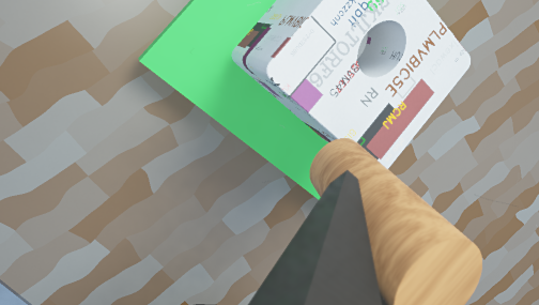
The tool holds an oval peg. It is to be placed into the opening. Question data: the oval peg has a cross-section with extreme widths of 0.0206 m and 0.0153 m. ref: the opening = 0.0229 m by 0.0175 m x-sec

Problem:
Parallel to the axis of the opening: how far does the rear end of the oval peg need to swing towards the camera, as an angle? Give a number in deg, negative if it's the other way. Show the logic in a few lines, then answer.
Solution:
Tip at (335, 164)
50 mm back along its center line: (385, 223)
If it were straight, that would be at (414, 221)
The difference has a component of 24.3 px towards the camera
At about 3.27 px/mm, that's 24.3 / 3.27 = 7.4 mm
Its rear end leans asin(7.4 / 50) = 9° that way, so its tip points away from the camera
So: -9

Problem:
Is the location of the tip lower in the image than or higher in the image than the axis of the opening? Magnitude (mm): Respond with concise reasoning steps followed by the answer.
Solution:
Tip at (335, 164), opening at (382, 49)
Gap along the axis ≈ 14.7 mm
Pushed straight in, it lands at (319, 153)
Its miss has a component of 120.2 px down in the image
Scale that way ≈ 2.76 px/mm
Offset = 120.2 / 2.76 = 43.6 mm
So: 43.6 mm lower

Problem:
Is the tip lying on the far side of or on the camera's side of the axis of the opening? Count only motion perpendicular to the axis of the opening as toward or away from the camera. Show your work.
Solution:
Tip at (335, 164), opening at (382, 49)
Gap along the axis ≈ 14.7 mm
Pushed straight in, it lands at (319, 153)
Its miss has a component of 19.2 px towards the camera
Scale that way ≈ 2.46 px/mm
Offset = 19.2 / 2.46 = 7.8 mm
So: camera's side
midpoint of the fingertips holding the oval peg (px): (369, 199)
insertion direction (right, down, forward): [-0.45, -0.24, 0.86]
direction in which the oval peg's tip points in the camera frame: [-0.31, -0.24, 0.92]
